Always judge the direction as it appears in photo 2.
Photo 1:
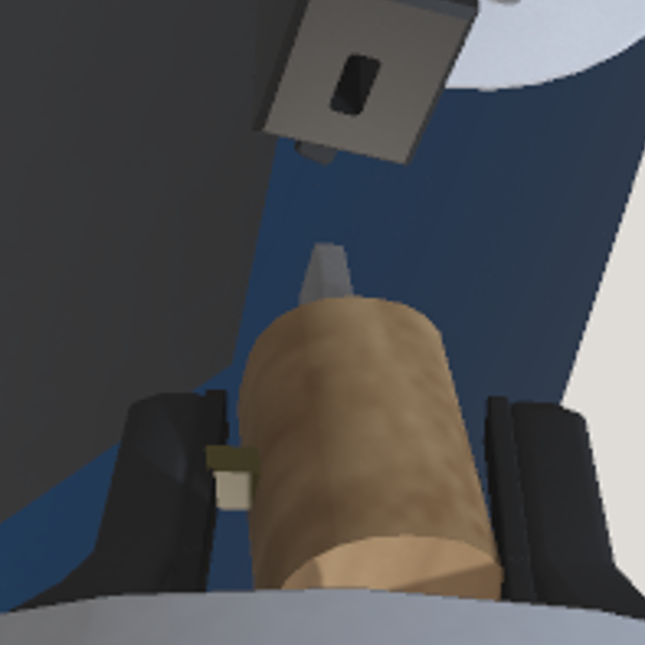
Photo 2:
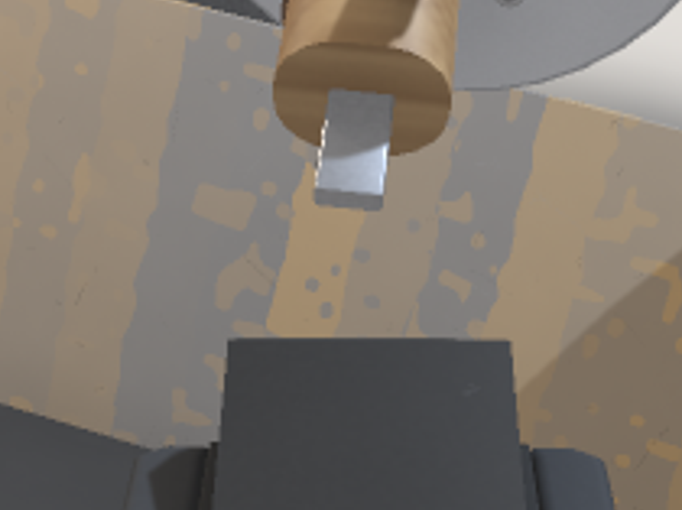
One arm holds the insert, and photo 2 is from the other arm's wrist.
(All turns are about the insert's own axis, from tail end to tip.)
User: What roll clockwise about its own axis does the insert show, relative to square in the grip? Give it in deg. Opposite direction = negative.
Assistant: -13
